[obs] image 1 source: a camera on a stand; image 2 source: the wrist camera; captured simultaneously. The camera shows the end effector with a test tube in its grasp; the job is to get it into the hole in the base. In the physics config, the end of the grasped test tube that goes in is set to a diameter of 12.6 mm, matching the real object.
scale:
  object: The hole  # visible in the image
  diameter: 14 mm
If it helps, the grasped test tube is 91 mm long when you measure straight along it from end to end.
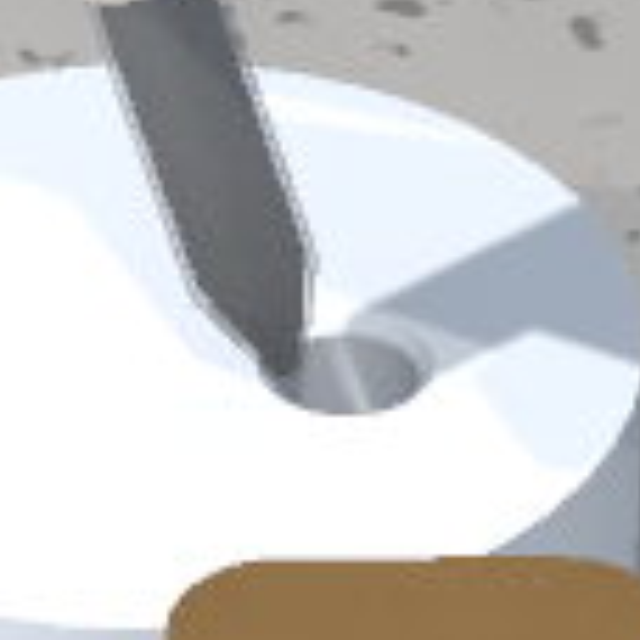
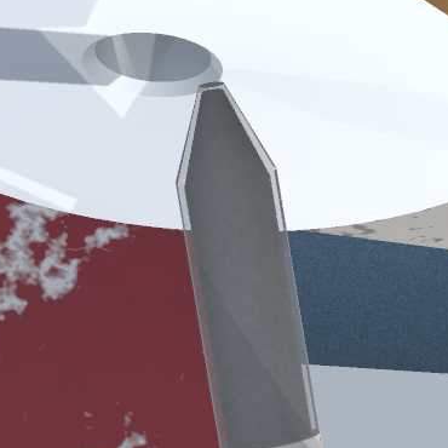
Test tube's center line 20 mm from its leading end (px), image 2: [237, 244]
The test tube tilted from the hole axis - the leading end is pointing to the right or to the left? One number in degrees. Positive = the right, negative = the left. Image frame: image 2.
-11
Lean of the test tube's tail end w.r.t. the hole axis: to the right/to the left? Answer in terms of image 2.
Right
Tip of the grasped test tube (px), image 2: [211, 84]
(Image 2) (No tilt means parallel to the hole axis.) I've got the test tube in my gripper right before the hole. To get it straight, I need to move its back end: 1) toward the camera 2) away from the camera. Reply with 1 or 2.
1
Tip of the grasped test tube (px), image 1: [289, 374]
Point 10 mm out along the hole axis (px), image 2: [150, 142]
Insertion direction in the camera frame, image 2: [-0.03, -0.97, 0.25]
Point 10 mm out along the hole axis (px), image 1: [347, 275]
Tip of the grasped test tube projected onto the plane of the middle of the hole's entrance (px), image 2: [211, 70]
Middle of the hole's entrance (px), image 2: [153, 66]
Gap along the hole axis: 1.9 mm
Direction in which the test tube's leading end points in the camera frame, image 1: [0.30, 0.89, 0.34]
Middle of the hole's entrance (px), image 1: [346, 363]
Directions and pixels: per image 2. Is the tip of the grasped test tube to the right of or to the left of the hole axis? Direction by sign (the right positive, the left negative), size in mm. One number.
+7.1
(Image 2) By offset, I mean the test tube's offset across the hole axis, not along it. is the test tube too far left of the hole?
no
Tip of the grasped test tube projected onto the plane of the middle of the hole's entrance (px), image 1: [289, 391]
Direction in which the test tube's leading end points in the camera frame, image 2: [-0.16, -0.99, -0.04]
